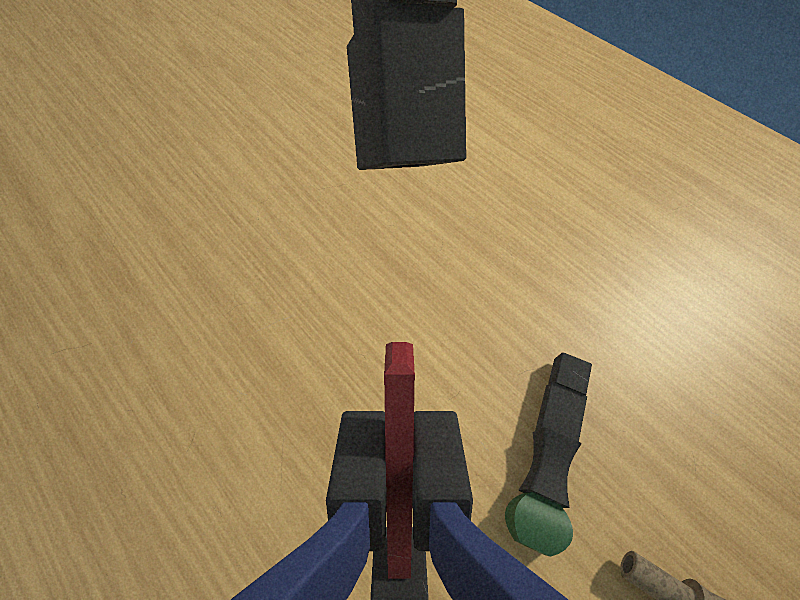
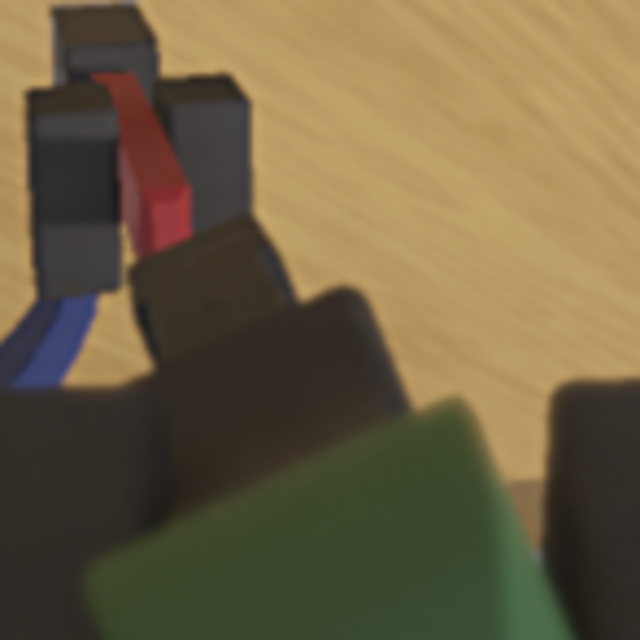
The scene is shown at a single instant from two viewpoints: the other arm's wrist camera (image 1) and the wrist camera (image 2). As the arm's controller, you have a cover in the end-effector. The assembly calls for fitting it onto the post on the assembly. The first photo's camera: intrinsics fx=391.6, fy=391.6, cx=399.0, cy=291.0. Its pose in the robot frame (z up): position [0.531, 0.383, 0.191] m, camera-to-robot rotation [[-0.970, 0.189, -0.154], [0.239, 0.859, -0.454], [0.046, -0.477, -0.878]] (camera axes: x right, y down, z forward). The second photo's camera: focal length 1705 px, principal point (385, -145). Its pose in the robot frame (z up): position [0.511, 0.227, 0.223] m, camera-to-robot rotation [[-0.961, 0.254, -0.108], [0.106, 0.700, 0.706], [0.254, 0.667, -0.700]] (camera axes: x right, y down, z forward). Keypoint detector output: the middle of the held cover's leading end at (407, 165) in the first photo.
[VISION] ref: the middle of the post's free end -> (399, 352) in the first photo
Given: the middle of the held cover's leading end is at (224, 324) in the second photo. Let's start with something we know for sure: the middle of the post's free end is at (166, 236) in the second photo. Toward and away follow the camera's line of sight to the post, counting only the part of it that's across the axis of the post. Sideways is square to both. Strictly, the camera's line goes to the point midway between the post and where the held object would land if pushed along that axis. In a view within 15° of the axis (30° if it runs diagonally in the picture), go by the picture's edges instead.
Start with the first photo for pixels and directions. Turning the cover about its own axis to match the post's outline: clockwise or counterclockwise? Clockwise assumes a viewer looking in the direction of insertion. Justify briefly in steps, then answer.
Across its leading end, its midline runs from (368, 168) to (443, 163)
Matched to the post, that would run from (367, 168) to (446, 163)
So it's rolled about 19° counterclockwise
Final answer: Clockwise

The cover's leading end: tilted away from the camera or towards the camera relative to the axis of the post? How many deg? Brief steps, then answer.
Leading end at (407, 165)
10 mm back along its center line: (402, 85)
If it were straight, that would be at (407, 83)
The difference has a component of 0.8 px away from the camera
At about 0.56 px/mm, that's 0.8 / 0.56 = 1.4 mm
Its tail end leans asin(1.4 / 10) = 8° that way, so its leading end points towards the camera
Final answer: 8° towards

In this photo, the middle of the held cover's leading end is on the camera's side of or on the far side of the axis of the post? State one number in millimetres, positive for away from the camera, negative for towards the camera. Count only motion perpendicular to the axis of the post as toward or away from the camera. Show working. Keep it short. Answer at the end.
The first photo: leading end at (407, 165), post at (399, 352)
The second photo: leading end at (224, 324), post at (166, 236)
Let g be the gap along the axis, d the offset away from the first photo's camera, and s the offset to the right in the first photo
s ≈ 1.0 mm
In the first photo it looks 25.2 mm out along the axis: 0.84 g + 0.54 d - 0.01 s = 25.2
In the second photo it looks 8.0 mm out along the axis: 0.32 g - 0.89 d + 0.31 s = 8.0
Solving: g = 28.9 mm, d = 1.7 mm
Final answer: 1.7

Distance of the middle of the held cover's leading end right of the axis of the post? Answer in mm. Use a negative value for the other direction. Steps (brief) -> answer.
Leading end at (407, 165), post at (399, 352)
Gap along the axis ≈ 28.9 mm
Pushed straight on, it lands at (405, 346)
Its miss has a component of 6.3 px right
Scale that way ≈ 6.05 px/mm
Offset = 6.3 / 6.05 = 1.0 mm
Final answer: 1.0

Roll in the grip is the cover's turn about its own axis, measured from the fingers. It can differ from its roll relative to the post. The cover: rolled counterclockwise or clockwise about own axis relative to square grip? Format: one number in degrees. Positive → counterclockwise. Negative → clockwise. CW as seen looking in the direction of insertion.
22

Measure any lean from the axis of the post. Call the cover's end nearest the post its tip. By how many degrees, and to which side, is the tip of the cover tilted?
4° to the right

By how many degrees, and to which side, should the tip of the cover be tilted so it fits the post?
4° to the left
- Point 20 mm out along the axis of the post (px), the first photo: (399, 232)
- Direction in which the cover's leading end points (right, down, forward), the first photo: [0.06, 0.96, 0.28]
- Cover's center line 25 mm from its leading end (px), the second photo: (258, 410)
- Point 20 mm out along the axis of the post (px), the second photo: (196, 309)
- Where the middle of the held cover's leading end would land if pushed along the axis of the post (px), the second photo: (177, 216)

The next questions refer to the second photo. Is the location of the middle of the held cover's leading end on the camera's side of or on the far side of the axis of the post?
Camera's side

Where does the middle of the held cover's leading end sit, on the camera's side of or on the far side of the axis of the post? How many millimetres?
1.4 mm to the camera's side
